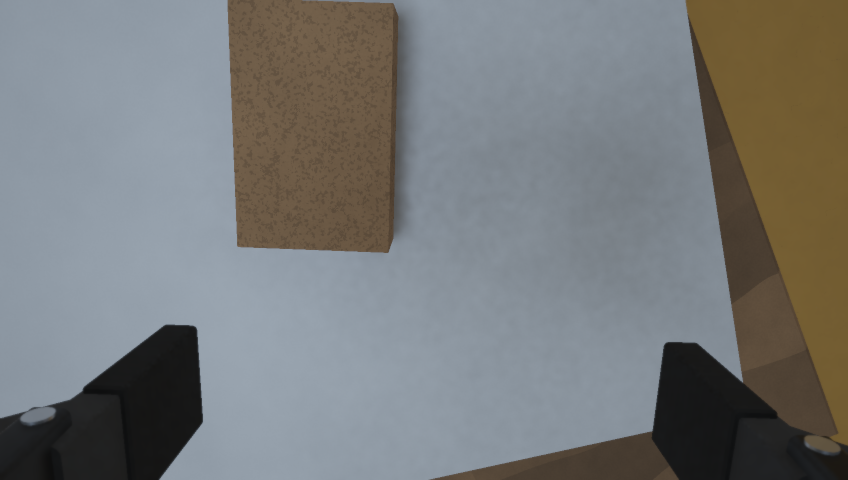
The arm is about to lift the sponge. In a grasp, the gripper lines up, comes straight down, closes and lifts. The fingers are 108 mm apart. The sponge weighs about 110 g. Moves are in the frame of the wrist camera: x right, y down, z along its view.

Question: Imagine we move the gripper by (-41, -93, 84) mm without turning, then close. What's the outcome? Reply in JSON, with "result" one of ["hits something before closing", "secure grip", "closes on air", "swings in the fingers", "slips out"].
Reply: {"result": "secure grip"}

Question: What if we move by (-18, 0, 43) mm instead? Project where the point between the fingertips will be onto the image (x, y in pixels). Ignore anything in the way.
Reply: (369, 348)

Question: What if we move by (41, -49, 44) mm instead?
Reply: (555, 193)

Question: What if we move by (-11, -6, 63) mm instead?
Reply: (394, 319)

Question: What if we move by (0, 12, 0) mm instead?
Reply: (427, 434)
